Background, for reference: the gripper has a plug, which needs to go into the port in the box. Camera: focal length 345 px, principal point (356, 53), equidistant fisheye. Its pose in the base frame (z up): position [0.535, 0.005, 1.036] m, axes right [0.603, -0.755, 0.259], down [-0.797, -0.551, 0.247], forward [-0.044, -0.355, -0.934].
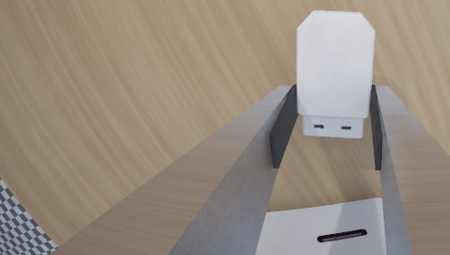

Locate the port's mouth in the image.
(342, 235)
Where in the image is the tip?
(332, 134)
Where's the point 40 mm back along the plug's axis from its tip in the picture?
(336, 33)
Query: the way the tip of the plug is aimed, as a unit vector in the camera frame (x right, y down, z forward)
[-0.05, 0.96, 0.26]
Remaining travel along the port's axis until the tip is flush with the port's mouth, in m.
0.056 m
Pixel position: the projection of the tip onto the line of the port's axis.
(339, 134)
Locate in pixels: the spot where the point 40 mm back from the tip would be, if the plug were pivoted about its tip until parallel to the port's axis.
(330, 33)
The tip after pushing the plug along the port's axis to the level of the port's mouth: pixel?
(336, 236)
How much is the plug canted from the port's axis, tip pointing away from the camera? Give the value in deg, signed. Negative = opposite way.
1
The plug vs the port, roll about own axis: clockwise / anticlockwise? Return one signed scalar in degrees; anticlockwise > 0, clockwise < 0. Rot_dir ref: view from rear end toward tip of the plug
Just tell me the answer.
-15
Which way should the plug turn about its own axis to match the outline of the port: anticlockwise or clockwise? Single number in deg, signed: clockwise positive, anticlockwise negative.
-15
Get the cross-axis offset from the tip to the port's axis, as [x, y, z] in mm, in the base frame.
[1.7, -2.2, 0.4]
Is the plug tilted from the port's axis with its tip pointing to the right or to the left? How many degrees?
Left, 3 degrees
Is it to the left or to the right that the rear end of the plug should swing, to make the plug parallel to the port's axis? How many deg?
Left, 3 degrees
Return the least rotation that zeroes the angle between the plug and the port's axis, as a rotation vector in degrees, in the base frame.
[-1, 1, 3]
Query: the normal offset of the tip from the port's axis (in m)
0.003 m
